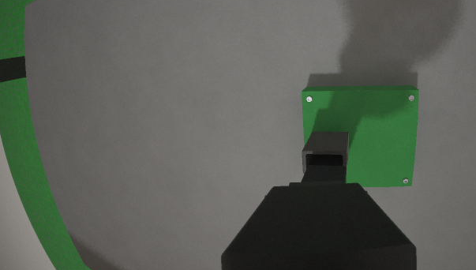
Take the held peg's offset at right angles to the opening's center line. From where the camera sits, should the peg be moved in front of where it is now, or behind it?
in front
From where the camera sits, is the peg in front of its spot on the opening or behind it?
behind
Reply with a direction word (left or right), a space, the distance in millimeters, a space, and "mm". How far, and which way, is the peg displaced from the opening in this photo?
right 3.2 mm
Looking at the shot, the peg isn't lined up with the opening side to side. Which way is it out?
Right
